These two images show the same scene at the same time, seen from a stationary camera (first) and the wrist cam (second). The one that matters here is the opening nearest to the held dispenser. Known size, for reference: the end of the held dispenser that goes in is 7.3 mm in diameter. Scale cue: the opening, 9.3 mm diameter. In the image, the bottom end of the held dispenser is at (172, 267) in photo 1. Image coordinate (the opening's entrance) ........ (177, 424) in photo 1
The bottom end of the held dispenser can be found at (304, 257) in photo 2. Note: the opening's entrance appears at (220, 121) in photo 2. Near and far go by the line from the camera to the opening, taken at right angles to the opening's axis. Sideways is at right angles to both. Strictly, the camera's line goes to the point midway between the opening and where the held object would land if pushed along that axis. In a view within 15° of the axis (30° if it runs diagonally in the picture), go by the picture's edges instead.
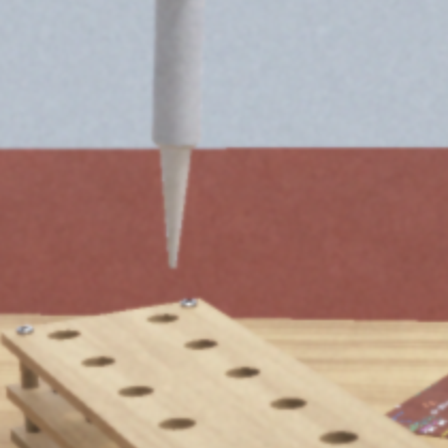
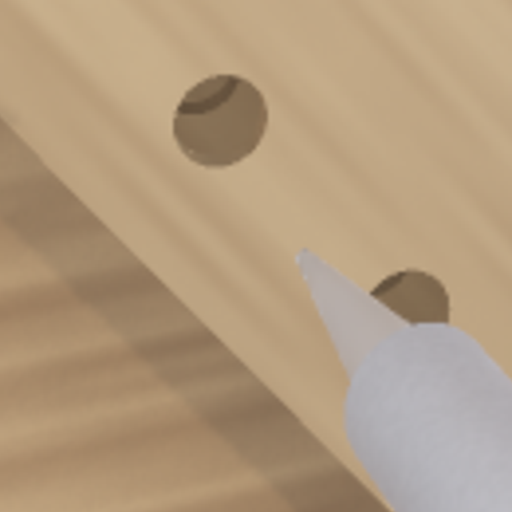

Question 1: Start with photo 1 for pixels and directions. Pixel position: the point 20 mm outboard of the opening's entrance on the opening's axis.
(171, 343)

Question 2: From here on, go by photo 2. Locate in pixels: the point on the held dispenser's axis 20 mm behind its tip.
(378, 350)

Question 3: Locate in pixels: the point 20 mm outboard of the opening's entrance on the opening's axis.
(255, 195)

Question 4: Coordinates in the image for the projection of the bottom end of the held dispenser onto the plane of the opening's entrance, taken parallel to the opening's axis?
(229, 105)

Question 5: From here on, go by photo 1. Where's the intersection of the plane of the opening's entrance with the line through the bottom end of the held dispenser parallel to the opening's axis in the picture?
(182, 422)

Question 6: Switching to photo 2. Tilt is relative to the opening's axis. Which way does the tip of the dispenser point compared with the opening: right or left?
Left

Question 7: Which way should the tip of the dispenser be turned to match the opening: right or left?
Right

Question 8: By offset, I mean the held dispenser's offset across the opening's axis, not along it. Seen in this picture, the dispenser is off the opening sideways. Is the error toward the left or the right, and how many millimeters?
Toward the right, 1.4 mm

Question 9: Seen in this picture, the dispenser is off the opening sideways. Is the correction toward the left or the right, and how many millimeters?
Toward the left, 1.4 mm

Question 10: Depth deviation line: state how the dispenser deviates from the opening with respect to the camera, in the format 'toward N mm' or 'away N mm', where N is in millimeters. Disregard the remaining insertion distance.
toward 1.0 mm

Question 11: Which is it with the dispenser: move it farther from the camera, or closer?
Move it farther from the camera, 1.0 mm.

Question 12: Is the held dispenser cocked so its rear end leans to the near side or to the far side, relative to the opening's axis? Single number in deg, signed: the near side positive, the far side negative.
0

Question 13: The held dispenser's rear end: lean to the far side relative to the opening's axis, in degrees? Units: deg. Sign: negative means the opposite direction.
0

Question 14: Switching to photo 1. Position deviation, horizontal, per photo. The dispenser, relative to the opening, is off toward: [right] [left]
Right

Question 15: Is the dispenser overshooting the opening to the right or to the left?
right
